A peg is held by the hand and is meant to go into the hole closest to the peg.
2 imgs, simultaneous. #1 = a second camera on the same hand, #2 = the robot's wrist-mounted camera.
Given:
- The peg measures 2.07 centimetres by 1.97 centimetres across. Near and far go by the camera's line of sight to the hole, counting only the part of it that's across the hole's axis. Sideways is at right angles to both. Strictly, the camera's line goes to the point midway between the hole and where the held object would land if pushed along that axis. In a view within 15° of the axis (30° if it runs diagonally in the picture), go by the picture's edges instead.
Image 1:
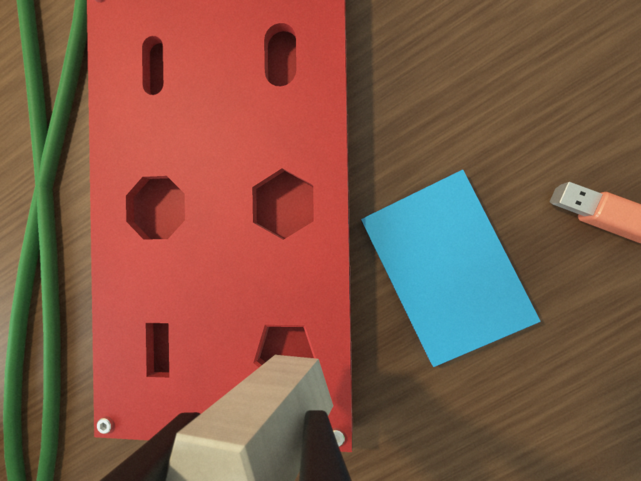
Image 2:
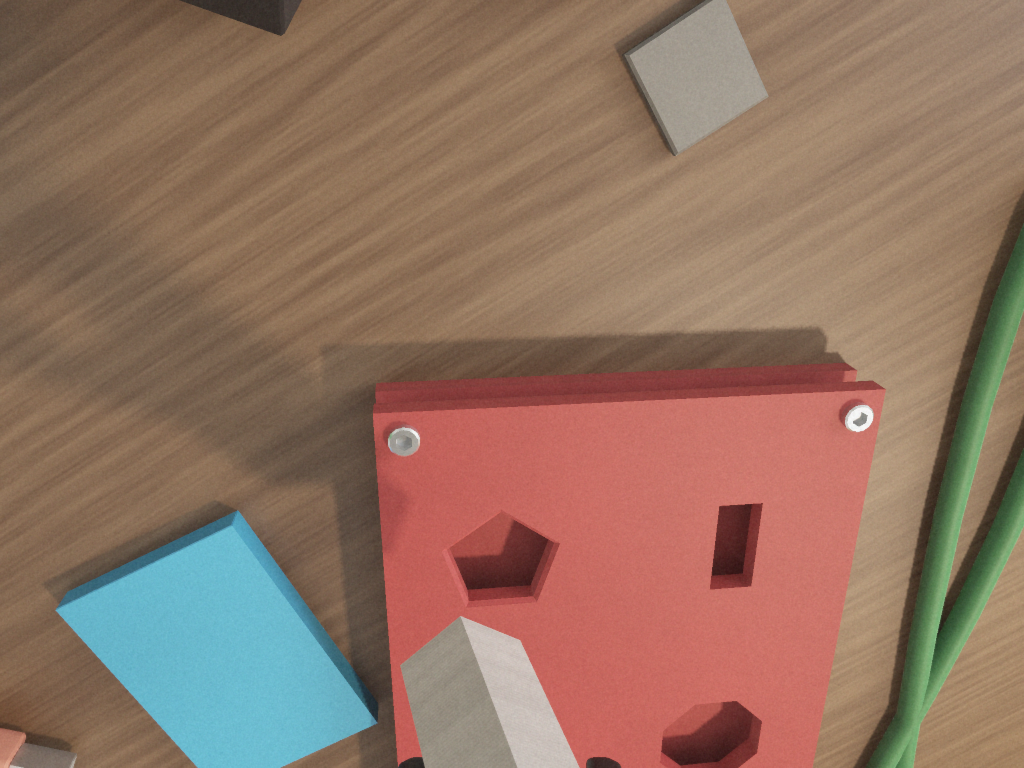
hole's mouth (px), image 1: (285, 353)
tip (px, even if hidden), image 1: (297, 387)
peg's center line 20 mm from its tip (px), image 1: (265, 427)
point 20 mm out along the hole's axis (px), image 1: (270, 375)
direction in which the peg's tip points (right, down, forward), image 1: [0.29, 0.00, 0.96]
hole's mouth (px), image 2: (501, 563)
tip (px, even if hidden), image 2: (460, 665)
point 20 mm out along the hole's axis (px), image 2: (513, 627)
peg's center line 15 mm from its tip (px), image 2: (483, 732)
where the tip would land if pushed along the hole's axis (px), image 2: (452, 568)
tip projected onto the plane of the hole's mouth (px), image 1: (312, 352)
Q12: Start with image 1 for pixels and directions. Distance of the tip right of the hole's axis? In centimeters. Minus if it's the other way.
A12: 0.86
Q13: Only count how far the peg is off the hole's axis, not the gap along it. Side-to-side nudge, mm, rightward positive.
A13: -8.6 mm
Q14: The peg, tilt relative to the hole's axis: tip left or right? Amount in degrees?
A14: 9° right
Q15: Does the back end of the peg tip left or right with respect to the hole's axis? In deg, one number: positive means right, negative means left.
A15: -9
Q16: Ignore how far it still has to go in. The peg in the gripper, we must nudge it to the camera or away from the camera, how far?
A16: Away from the camera, 5.1 mm.
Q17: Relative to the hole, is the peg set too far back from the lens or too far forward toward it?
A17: Too far forward toward the lens, 5.1 mm.
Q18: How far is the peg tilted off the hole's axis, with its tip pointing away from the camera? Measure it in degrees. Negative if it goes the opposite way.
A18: -5
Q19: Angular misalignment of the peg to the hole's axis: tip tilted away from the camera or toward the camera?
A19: toward
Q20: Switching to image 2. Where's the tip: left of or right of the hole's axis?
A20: left
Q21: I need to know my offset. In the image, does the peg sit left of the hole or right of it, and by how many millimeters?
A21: Left of it, 10.0 mm
